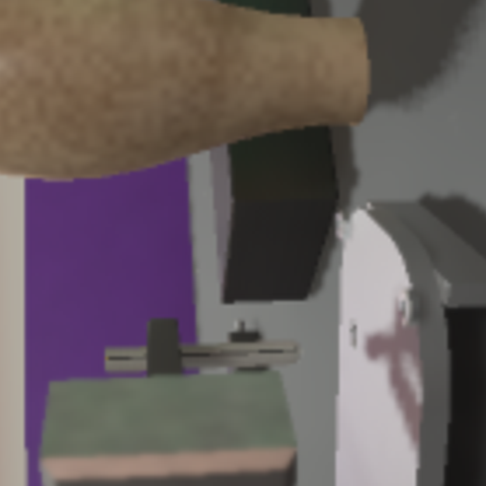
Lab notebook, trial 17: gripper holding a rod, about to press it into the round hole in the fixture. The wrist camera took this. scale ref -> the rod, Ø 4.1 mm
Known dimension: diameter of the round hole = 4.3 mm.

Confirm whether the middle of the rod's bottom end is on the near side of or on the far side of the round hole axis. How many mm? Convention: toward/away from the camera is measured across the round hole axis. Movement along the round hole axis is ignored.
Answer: Unclear from this view: probably between 6 mm to the near side and 7 mm to the far side. I'd look again from closer, or from another side.

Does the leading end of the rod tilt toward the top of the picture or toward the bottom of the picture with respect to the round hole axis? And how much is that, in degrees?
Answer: 0 degrees
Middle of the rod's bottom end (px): (301, 351)
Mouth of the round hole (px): (353, 333)
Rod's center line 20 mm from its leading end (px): (181, 357)
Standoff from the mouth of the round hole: 9 mm
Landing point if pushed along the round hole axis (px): (355, 348)
